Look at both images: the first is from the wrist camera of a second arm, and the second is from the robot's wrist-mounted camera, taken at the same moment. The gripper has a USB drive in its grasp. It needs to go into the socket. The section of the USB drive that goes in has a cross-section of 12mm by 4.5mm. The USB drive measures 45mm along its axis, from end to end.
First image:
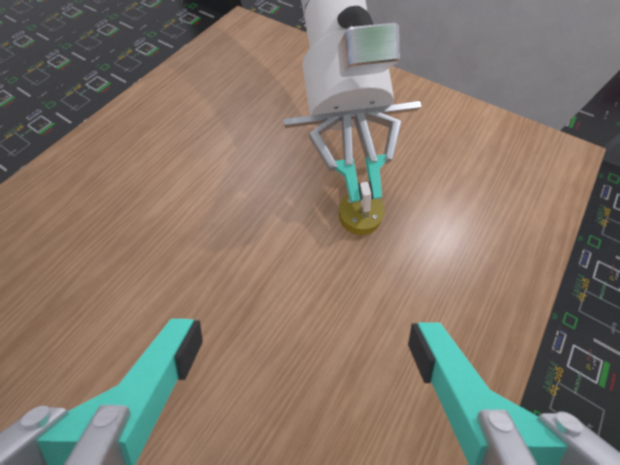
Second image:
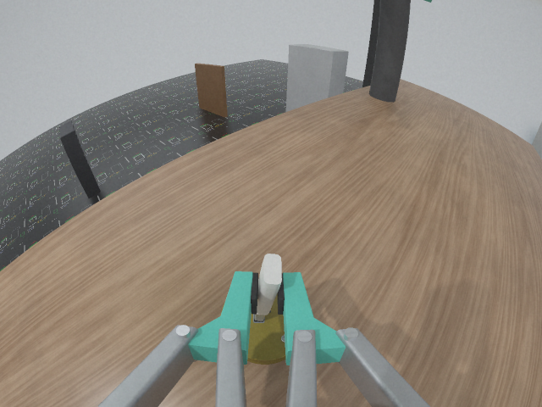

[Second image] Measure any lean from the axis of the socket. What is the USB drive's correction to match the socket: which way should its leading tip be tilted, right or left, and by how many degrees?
Right, 8.1 degrees
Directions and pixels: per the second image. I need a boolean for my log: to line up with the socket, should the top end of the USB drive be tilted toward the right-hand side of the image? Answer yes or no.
no
